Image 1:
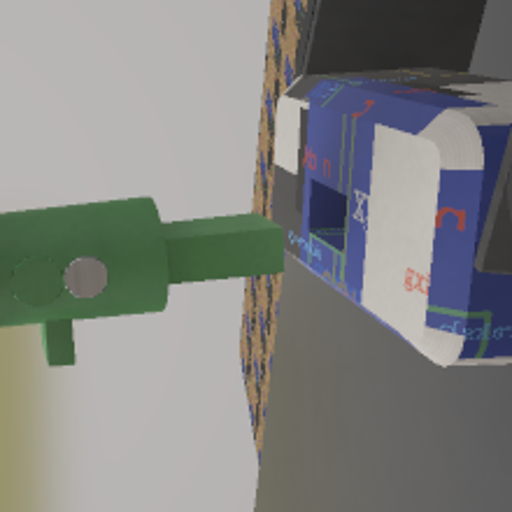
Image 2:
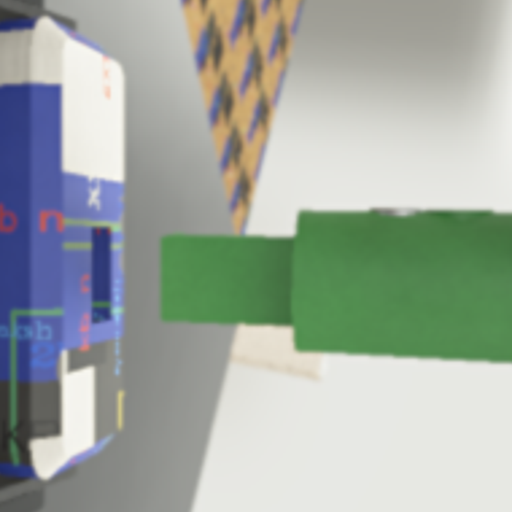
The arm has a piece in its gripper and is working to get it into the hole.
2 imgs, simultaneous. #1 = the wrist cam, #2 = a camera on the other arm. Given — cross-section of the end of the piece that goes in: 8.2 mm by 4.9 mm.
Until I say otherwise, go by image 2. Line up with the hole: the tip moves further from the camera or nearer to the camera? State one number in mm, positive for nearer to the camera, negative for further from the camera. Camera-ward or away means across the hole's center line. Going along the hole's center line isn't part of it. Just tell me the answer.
3
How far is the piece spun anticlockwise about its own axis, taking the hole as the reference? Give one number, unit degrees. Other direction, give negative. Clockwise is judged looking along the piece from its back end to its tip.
3
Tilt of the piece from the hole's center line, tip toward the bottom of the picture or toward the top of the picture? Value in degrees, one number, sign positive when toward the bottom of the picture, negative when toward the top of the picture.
-1
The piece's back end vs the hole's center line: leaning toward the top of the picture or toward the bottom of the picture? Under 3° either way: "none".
none
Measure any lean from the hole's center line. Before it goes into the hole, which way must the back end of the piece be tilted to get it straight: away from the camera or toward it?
The back end must be tilted 4° toward the camera.
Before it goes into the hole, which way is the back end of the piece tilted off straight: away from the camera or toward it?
The back end is tilted 4° away from the camera.
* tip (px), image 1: (271, 241)
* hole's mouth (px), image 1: (326, 214)
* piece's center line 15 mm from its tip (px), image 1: (129, 256)
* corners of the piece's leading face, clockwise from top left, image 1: (259, 213), (283, 227), (284, 271), (260, 254)
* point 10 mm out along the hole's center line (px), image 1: (229, 219)
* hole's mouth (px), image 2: (102, 274)
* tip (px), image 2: (165, 276)
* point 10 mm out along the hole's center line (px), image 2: (205, 275)
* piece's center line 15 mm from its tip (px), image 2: (328, 281)
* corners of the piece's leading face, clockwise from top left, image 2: (160, 237), (170, 235), (169, 313), (159, 318)
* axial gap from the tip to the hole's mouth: 5 mm
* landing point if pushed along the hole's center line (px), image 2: (110, 275)
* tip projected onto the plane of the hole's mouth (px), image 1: (324, 238)
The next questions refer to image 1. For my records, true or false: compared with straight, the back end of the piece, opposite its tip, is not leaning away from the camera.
False
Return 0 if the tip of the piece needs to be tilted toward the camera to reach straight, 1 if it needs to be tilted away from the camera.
1
